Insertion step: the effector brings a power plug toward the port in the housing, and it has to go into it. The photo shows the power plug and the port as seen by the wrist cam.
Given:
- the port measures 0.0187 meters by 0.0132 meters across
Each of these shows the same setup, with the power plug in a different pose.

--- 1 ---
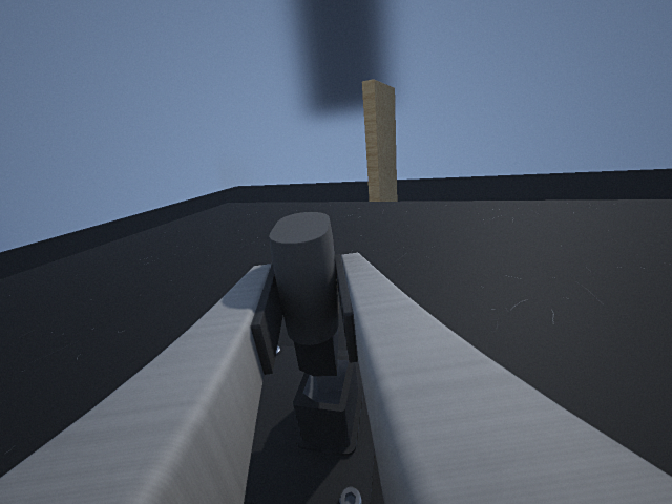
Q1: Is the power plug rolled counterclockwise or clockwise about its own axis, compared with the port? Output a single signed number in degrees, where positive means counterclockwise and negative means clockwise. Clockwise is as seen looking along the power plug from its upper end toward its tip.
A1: 10
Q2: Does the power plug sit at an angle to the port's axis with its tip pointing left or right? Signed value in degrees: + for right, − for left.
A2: -1
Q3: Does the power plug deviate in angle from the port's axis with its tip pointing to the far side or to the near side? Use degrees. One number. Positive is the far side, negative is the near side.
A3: 4
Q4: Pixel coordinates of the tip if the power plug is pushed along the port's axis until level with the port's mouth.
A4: [322, 371]
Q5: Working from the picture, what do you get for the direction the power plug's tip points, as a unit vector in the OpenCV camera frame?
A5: [0.08, 0.89, 0.44]

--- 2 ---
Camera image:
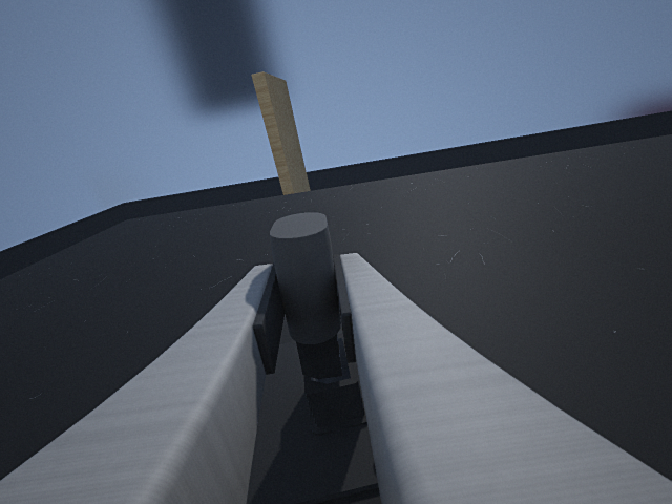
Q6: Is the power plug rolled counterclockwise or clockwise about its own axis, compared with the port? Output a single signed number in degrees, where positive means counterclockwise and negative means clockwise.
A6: -3
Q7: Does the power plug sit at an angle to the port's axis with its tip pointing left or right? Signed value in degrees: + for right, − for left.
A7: -5
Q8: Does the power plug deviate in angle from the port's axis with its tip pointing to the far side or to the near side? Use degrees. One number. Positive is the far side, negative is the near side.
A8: -3
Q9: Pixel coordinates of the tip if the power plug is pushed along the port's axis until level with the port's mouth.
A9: [323, 362]
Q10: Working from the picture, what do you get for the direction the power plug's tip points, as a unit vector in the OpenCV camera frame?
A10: [0.11, 0.92, 0.39]

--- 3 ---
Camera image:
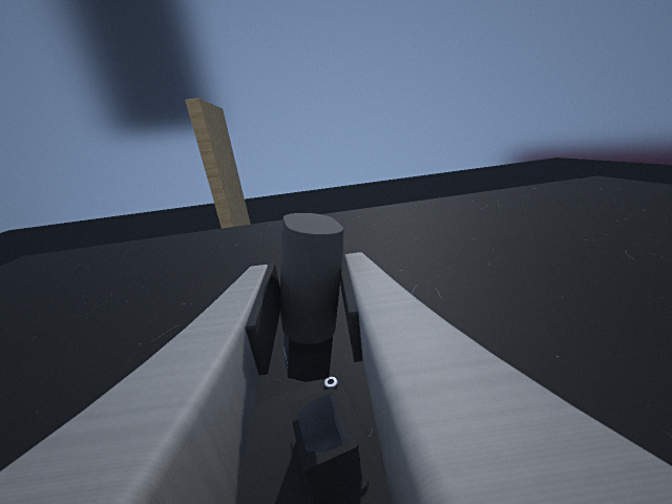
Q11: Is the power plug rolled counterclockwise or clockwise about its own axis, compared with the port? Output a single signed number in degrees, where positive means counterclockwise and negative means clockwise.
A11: -4
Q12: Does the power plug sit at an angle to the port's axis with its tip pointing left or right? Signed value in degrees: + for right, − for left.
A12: -11
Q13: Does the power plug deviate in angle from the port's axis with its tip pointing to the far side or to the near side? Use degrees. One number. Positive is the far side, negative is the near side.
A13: 0
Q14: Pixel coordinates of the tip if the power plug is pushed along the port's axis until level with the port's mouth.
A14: [310, 394]
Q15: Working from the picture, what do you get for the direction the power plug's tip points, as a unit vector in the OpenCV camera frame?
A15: [-0.08, 0.94, 0.34]

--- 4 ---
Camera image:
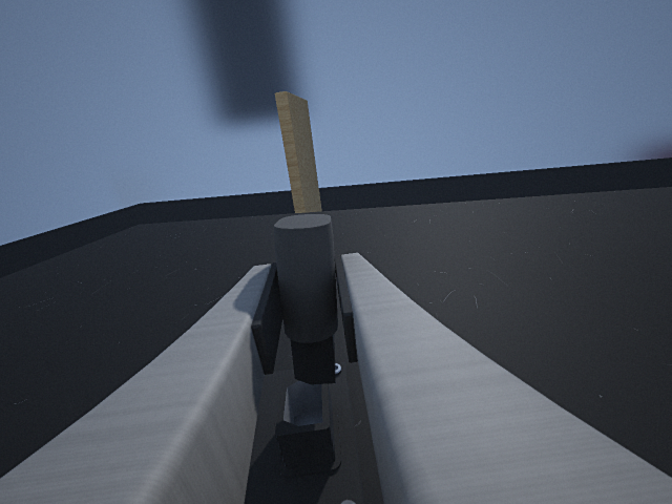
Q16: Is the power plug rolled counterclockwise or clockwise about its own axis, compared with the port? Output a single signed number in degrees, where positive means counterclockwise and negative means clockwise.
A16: -3
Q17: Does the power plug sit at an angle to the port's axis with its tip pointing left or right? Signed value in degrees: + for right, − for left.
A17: -5
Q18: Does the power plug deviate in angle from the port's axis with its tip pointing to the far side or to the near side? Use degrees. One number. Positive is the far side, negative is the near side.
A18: -6
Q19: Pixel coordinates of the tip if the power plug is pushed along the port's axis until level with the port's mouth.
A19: [321, 395]
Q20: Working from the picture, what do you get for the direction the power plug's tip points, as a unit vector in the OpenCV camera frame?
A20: [0.05, 0.96, 0.28]

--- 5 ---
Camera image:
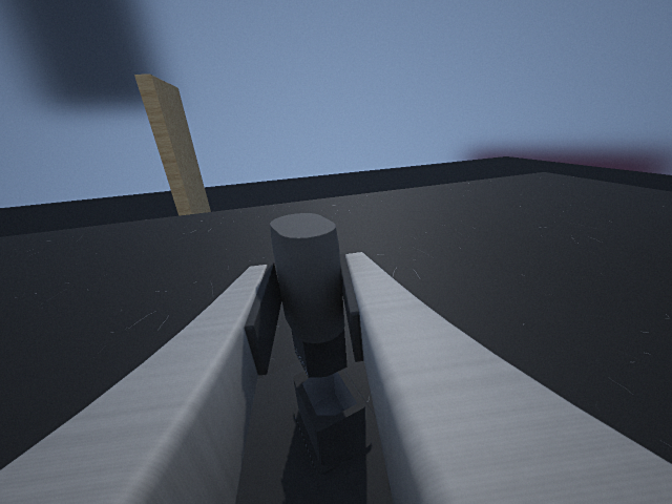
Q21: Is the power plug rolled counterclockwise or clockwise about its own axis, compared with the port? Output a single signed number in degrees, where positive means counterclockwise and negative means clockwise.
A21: 1
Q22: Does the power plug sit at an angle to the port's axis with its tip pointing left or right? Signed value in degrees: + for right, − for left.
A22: 1
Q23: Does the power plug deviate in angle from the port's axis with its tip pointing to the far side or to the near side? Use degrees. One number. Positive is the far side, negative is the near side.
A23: -2
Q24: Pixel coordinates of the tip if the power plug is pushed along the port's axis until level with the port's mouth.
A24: [320, 374]
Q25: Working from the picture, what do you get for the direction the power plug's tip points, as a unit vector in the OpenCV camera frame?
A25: [0.07, 0.91, 0.40]
